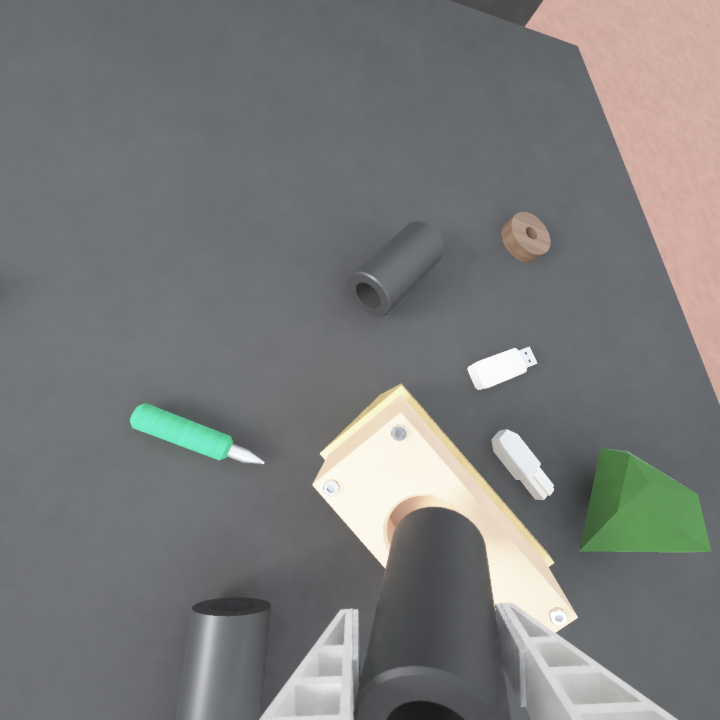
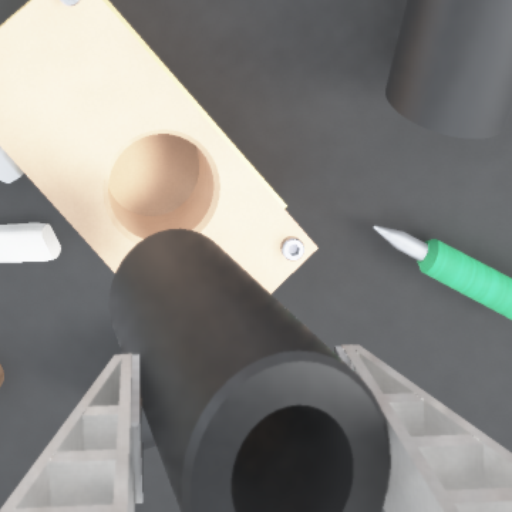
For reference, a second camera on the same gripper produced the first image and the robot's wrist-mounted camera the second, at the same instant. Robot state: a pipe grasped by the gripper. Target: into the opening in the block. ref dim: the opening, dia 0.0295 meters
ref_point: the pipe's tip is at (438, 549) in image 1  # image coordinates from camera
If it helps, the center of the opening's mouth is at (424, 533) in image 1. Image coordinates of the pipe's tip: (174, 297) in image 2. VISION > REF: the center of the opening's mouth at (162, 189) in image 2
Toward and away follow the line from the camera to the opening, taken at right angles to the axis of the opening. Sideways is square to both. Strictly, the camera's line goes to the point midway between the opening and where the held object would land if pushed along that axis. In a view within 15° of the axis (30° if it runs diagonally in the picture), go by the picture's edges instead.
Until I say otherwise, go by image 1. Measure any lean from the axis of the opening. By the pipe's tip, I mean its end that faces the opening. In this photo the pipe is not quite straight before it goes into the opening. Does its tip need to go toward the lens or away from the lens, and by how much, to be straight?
Away from the lens, 3°
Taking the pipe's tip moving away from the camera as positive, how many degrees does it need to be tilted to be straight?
3°
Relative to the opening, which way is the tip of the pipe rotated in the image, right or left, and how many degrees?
Right, 7 degrees
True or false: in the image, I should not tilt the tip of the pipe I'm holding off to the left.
False
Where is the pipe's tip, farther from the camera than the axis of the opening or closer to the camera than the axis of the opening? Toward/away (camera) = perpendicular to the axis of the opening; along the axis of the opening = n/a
Closer
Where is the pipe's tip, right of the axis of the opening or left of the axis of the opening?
Right
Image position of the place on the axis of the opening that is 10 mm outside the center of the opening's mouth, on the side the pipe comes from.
(425, 548)
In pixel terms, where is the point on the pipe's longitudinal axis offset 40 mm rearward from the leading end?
(433, 667)
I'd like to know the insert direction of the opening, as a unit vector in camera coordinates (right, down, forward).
[0.10, -0.11, 0.99]
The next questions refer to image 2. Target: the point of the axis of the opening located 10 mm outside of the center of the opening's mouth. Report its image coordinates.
(167, 200)
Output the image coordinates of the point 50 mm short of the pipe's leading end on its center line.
(278, 452)
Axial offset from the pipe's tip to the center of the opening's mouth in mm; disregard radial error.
33 mm
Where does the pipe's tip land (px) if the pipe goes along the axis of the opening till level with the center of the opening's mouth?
(154, 238)
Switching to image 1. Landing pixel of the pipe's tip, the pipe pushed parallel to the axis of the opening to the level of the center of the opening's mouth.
(430, 501)
